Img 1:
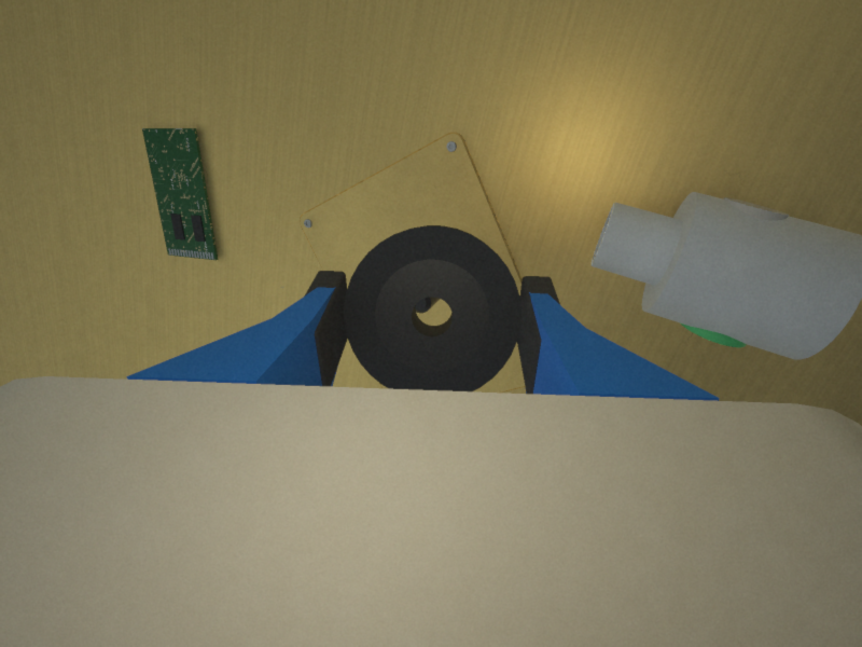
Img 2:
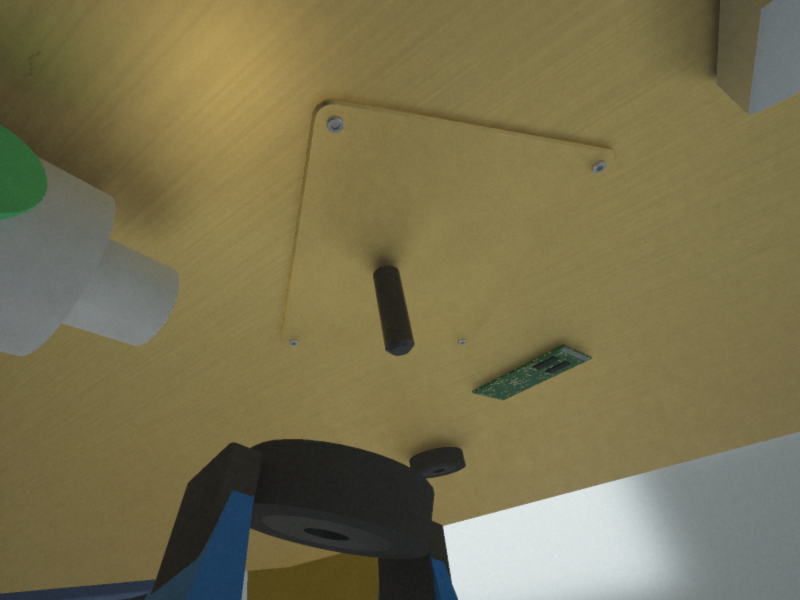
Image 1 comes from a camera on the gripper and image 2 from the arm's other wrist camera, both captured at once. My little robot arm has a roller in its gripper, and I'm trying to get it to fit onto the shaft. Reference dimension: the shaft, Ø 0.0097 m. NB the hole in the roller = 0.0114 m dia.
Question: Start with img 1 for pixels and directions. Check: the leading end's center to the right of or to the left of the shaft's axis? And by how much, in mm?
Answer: right, 19 mm

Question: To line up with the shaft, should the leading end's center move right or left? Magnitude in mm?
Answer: left, 19 mm

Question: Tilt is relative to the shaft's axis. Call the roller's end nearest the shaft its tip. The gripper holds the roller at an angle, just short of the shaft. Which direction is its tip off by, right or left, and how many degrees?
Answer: Left, 17 degrees

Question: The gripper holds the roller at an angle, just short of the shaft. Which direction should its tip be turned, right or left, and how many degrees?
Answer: Right, 17 degrees

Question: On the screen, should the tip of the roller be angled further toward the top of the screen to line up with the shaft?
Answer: Yes

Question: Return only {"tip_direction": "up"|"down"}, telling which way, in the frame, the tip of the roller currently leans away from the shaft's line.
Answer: {"tip_direction": "down"}

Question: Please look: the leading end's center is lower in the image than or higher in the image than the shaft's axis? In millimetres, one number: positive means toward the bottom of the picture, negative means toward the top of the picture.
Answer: -12
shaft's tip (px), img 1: (418, 302)
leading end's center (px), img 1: (433, 307)
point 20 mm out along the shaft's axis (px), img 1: (398, 320)
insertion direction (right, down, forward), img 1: [0.34, -0.35, 0.88]
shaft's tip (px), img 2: (400, 351)
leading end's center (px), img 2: (340, 475)
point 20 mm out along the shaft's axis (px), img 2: (412, 411)
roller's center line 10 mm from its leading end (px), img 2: (330, 517)
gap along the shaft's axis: 35 mm
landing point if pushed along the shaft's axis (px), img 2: (329, 356)
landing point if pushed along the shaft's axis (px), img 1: (465, 277)
